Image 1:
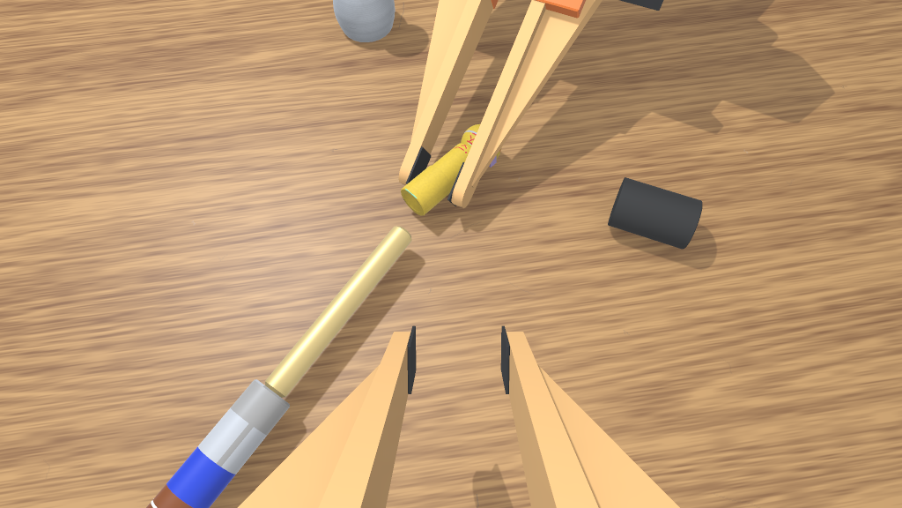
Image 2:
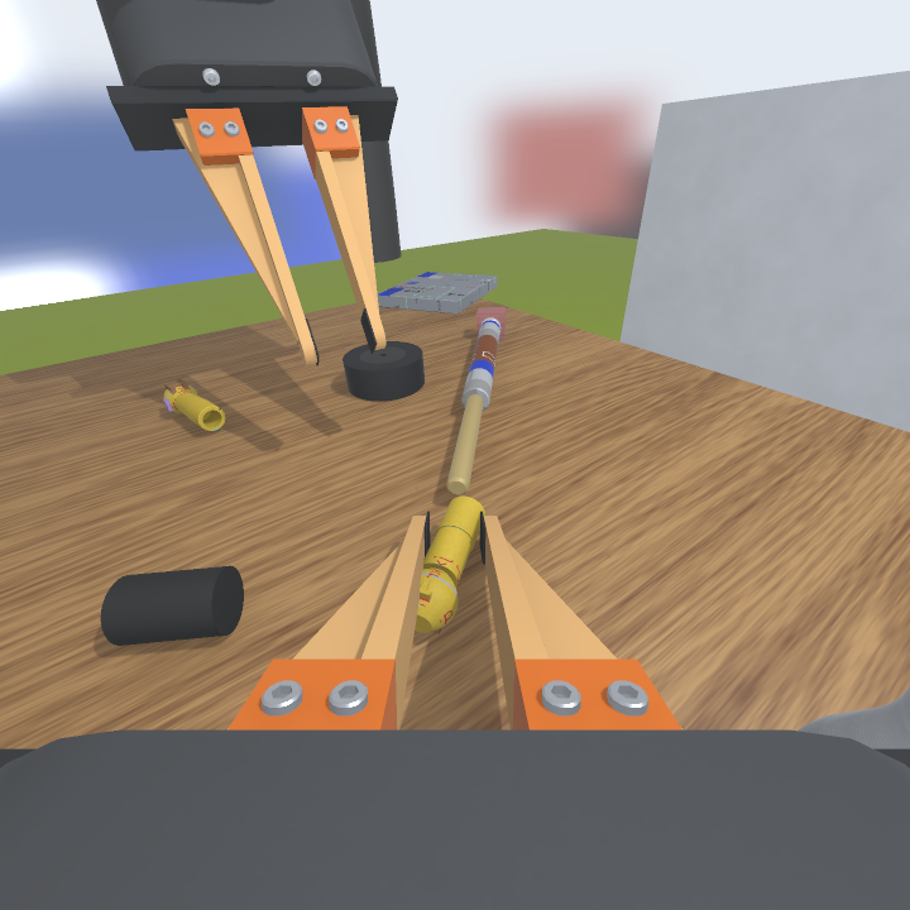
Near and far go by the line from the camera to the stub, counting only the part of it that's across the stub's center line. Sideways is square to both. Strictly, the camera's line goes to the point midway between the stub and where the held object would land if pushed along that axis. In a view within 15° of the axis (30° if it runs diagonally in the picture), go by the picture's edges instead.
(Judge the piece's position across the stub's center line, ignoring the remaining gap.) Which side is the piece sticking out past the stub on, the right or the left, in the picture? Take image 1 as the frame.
left

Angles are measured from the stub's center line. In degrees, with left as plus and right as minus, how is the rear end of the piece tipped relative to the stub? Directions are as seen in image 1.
-10°

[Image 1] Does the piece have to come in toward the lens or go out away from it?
in
